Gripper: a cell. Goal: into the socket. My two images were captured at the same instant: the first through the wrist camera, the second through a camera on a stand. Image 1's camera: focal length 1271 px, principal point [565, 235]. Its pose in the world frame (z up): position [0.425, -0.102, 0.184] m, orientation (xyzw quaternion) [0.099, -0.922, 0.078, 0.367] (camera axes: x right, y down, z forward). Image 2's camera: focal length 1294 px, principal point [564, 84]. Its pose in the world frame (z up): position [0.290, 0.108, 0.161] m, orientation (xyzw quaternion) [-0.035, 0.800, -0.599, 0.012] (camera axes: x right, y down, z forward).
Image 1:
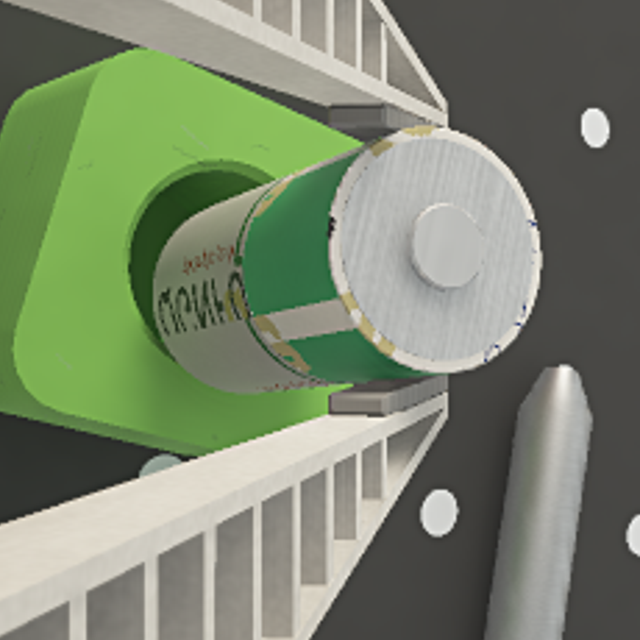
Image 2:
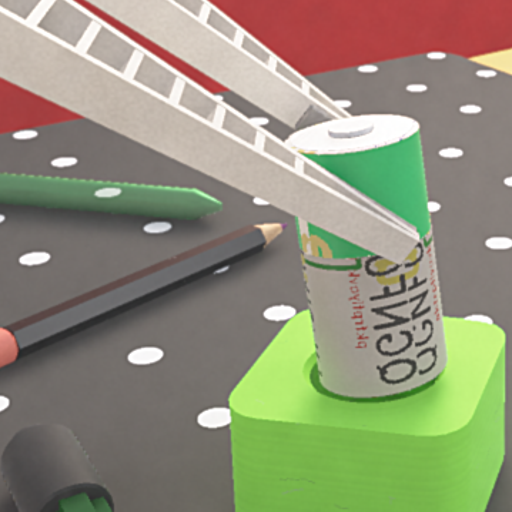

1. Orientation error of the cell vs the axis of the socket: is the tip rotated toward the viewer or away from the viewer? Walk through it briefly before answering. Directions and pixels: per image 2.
If it were straight, the cell would be seen about 61° from end-on
It's seen about 65° from end-on
Its back end leans 65 - 61 = 4° away from the viewer, so its tip points toward the viewer
Answer: toward

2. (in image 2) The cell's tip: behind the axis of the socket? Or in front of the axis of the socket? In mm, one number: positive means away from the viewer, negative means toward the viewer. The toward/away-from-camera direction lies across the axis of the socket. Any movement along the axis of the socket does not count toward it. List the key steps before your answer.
Image 2: tip at [384, 368], socket at [374, 366]
Image 1: tip at [246, 297], socket at [227, 266]
Let g be the gap along the axis, d the offset away from image 2's camera, and s the offset to the right in image 2
s ≈ 1.9 mm
In image 2 it looks -0.6 mm out along the axis: 0.88 g + 0.48 d = -0.6
In image 1 it looks 4.3 mm across the axis (down is positive): -0.99 d + 0.1 s = 4.3
Solving: g = 1.6 mm, d = -4.2 mm
Answer: -4.2

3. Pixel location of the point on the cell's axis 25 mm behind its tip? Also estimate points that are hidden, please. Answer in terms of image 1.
[331, 275]

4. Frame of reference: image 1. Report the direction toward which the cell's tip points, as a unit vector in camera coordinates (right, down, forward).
[-0.61, 0.14, 0.78]

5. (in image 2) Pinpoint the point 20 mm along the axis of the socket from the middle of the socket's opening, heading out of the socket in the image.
[372, 277]

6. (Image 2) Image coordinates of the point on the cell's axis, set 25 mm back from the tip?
[368, 253]

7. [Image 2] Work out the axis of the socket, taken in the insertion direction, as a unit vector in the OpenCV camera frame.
[-0.02, 0.96, 0.28]

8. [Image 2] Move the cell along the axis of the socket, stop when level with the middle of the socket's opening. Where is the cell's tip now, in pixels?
[384, 375]

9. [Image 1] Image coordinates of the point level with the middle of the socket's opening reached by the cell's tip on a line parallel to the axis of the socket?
[240, 297]

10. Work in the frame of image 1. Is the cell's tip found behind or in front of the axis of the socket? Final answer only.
behind

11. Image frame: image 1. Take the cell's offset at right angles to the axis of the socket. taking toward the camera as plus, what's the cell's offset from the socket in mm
-1.6 mm

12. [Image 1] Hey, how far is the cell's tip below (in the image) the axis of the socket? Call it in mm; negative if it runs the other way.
4.3

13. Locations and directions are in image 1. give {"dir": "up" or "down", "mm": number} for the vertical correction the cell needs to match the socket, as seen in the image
{"dir": "up", "mm": 4.3}

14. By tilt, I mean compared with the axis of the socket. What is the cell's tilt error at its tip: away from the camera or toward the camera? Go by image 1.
The tip is off by 6° away from the camera.
